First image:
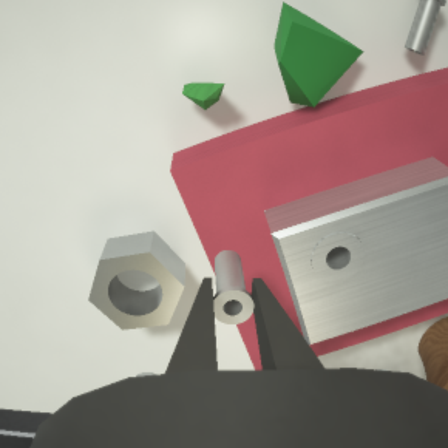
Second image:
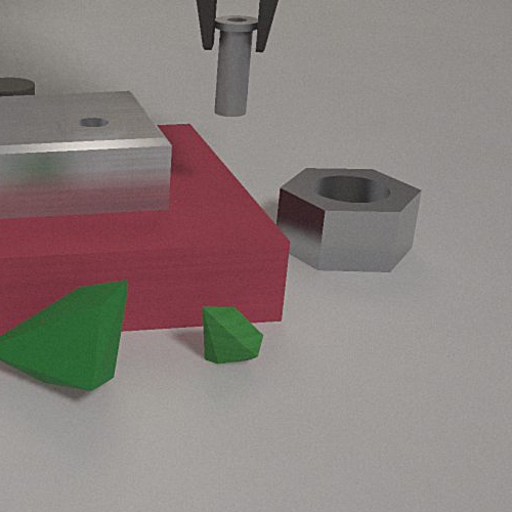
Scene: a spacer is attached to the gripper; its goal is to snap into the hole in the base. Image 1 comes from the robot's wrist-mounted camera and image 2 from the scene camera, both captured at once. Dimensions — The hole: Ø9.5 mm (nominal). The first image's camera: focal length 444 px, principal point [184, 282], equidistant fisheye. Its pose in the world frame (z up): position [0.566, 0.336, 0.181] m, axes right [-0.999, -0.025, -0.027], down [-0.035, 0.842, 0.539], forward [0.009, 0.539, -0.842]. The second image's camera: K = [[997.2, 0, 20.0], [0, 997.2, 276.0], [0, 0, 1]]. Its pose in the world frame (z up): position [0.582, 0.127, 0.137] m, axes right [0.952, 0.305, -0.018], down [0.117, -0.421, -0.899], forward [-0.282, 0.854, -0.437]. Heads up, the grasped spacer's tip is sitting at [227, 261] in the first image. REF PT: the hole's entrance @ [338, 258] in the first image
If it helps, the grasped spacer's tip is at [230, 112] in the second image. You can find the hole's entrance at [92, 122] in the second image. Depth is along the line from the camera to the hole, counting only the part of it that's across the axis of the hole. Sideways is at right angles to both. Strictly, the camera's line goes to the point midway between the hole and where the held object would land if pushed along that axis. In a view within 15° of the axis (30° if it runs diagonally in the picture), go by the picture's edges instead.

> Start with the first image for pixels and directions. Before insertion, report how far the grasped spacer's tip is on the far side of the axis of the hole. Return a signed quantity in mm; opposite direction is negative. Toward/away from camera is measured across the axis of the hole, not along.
-16.8
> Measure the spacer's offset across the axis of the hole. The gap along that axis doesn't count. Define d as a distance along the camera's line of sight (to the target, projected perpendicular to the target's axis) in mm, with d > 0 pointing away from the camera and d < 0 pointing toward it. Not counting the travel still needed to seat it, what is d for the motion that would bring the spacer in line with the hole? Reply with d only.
16.8
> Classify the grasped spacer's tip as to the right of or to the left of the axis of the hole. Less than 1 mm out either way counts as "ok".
left
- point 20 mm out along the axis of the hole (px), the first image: [354, 289]
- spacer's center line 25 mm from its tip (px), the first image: [232, 305]
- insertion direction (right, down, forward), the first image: [0.03, -0.54, 0.84]
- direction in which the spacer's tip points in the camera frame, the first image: [0.03, -0.54, 0.84]
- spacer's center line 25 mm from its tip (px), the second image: [236, 24]
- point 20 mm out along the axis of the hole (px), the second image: [93, 56]
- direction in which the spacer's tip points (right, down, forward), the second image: [0.02, 0.90, 0.44]
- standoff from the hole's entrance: 6.1 mm
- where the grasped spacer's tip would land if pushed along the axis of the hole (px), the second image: [228, 132]
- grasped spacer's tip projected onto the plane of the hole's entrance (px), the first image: [226, 252]
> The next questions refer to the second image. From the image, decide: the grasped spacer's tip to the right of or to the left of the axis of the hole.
right
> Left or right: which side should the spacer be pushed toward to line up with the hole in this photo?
left
